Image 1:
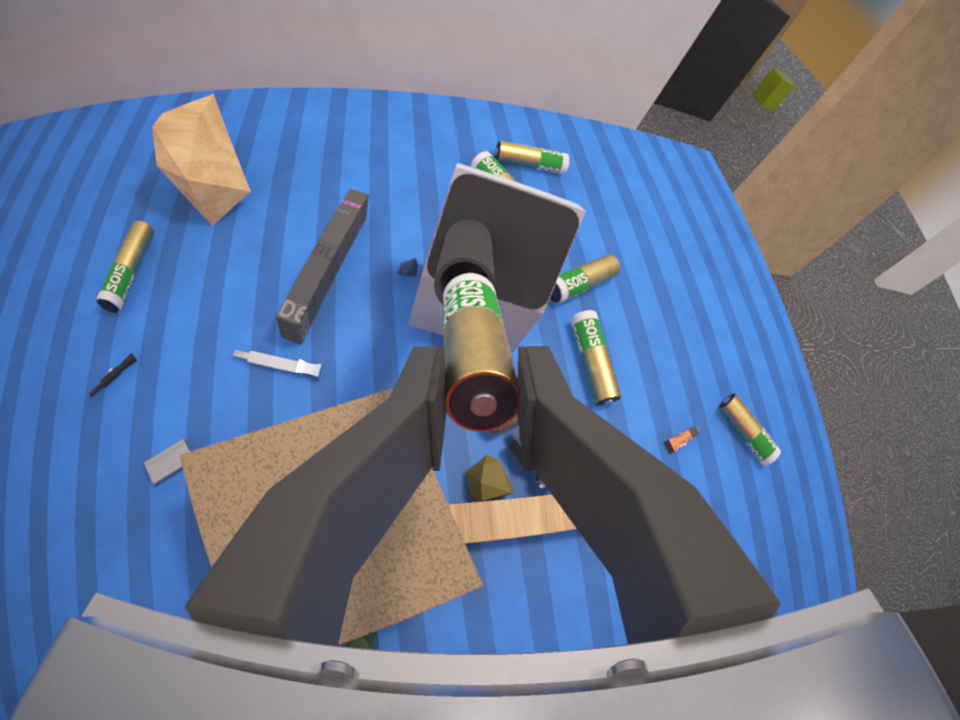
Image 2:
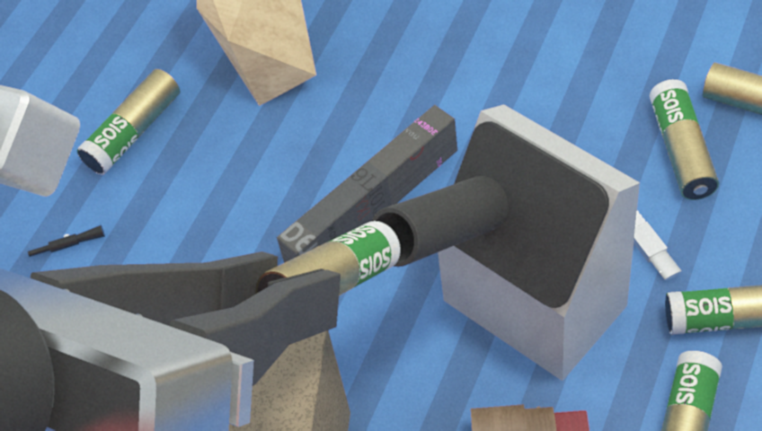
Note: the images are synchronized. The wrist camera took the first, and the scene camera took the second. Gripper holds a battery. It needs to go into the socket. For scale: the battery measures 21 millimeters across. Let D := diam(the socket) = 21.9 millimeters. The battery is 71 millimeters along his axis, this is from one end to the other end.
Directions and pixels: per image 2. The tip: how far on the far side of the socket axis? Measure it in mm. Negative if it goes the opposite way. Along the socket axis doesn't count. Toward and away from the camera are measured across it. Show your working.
Image 2: tip at (378, 245), socket at (393, 237)
Image 1: tip at (469, 297), socket at (464, 285)
Let g be the gap along the axis, d the offset away from image 2's camera, and s the offset downward in image 2
s ≈ 1.1 mm
In image 2 it looks 6.8 mm out along the axis: 0.63 g + 0.78 d = 6.8
In image 1 it looks 2.4 mm across the axis (right is positive): -0.83 d + 0.56 s = 2.4
Solving: g = 13.5 mm, d = -2.1 mm
Answer: -2.1
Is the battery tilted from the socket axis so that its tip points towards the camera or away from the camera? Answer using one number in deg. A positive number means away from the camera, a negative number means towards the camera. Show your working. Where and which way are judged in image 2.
Tip at (378, 245)
30 mm back along its center line: (338, 266)
If it were straight, that would be at (333, 262)
The difference has a component of 2.5 px towards the camera
At about 1.87 px/mm, that's 2.5 / 1.87 = 1.3 mm
Its back end leans asin(1.3 / 30) = 2° that way, so its tip points away from the camera
Answer: 2
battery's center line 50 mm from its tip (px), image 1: (478, 364)
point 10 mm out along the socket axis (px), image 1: (463, 294)
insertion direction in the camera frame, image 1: [0.00, -0.49, 0.87]
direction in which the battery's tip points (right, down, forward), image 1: [-0.07, -0.53, 0.85]
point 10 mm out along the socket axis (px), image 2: (379, 242)
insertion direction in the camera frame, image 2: [0.59, -0.21, 0.78]
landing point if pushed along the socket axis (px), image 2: (398, 238)
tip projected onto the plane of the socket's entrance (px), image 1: (470, 285)
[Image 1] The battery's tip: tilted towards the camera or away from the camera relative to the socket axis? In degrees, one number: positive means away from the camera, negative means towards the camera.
-2
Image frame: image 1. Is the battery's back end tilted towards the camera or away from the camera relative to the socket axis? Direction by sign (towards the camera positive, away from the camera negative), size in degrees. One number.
-2
